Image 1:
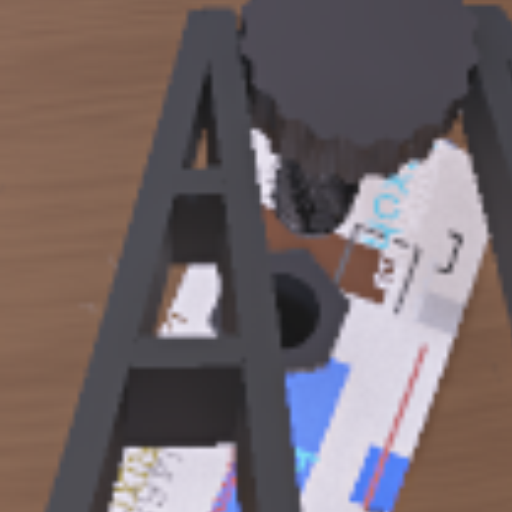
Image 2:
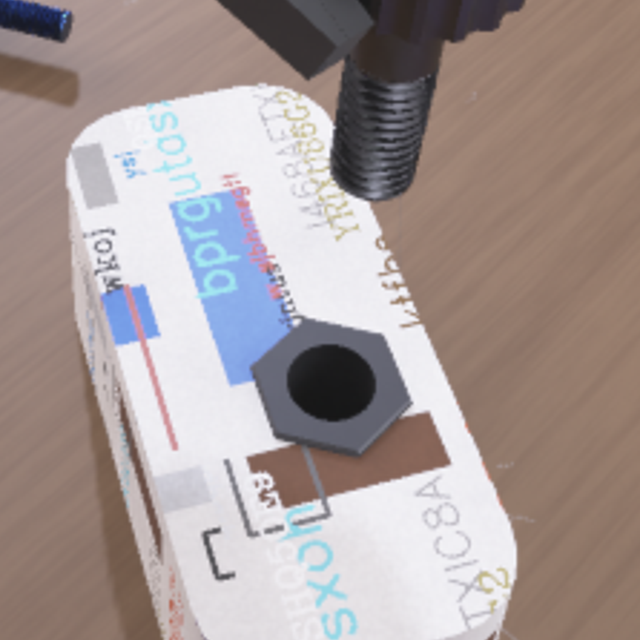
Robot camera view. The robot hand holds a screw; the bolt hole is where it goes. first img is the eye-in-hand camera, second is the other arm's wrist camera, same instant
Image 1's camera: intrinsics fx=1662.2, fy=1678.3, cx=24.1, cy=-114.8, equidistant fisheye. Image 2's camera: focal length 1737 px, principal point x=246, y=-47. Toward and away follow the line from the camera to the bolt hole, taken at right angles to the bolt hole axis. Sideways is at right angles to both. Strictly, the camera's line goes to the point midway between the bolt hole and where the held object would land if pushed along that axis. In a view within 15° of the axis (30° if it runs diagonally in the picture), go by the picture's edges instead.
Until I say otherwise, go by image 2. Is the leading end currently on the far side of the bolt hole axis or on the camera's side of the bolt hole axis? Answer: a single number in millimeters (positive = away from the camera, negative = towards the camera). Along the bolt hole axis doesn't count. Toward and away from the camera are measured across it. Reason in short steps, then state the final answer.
Image 2: leading end at x=371, y=168, bolt hole at x=331, y=382
Image 1: leading end at x=311, y=201, bolt hole at x=280, y=311
Let g be the gap along the axis, d the offset away from image 2's camera, and s the offset to the right in image 2
s ≈ 1.6 mm
In image 2 it looks 23.4 mm out along the axis: 0.55 g + 0.83 d - 0.01 s = 23.4
In image 1 it looks 13.4 mm out along the axis: 0.31 g - 0.87 d + 0.39 s = 13.4
Solving: g = 42.1 mm, d = 0.3 mm
Final answer: 0.3
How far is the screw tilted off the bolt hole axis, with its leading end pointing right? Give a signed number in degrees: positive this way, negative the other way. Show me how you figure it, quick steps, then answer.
Leading end at x=371, y=168
20 mm back along its center line: x=395, y=46
If it were straight, that would be at x=387, y=43
The difference has a component of 7.7 px right
At about 9.75 px/mm, that's 7.7 / 9.75 = 0.8 mm
Its top leans asin(0.8 / 20) = 2° that way, so its leading end points left
Final answer: -2
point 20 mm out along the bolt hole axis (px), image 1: x=299, y=266
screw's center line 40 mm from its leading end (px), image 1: x=357, y=43
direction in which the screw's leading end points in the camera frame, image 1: [0.04, 0.55, 0.83]
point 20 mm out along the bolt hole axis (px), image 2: x=342, y=288
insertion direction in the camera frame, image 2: [-0.03, 0.73, 0.68]
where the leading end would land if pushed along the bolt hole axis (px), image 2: x=343, y=381
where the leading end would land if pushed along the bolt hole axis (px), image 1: x=271, y=305
